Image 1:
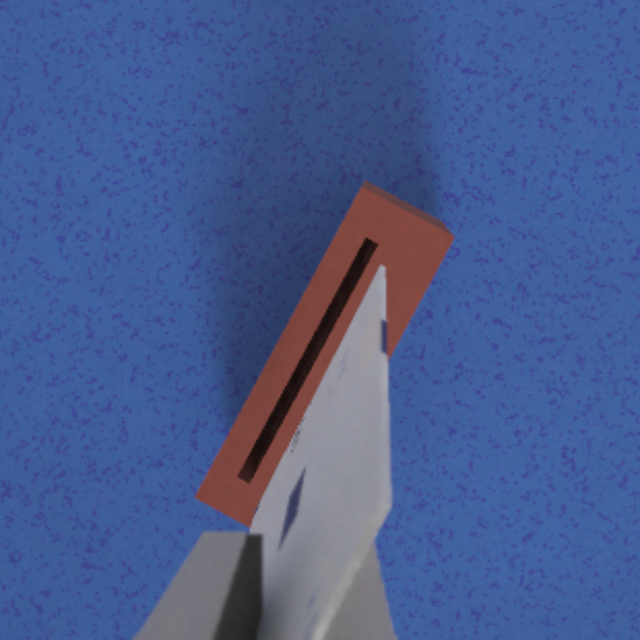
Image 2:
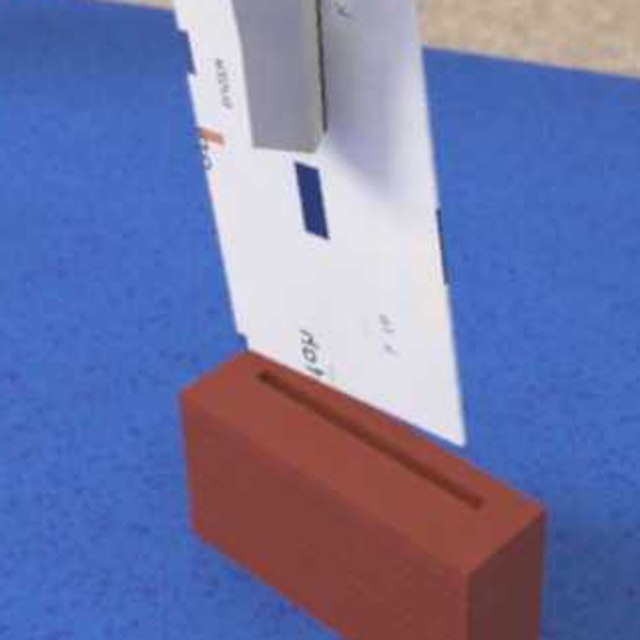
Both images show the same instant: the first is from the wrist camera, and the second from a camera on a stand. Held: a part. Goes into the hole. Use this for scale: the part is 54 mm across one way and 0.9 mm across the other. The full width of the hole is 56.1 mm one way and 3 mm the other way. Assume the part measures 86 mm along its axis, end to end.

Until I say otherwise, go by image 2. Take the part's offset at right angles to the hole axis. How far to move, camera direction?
2.7 mm away from the camera.
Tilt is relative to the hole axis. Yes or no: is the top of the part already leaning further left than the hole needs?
yes
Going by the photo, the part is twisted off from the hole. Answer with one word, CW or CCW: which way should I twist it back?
CW
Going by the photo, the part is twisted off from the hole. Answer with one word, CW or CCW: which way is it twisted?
CCW
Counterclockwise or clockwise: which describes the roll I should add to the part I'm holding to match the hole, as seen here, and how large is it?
Clockwise, 2°.
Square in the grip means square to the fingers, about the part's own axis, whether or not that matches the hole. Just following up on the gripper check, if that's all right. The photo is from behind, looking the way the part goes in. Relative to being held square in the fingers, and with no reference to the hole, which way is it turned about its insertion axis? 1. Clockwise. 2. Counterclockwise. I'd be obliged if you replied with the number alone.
1
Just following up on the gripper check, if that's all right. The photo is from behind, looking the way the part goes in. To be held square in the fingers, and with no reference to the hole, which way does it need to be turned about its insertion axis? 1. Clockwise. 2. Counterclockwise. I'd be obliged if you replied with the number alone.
2
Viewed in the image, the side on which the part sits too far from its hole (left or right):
Left
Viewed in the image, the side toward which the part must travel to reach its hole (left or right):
Right
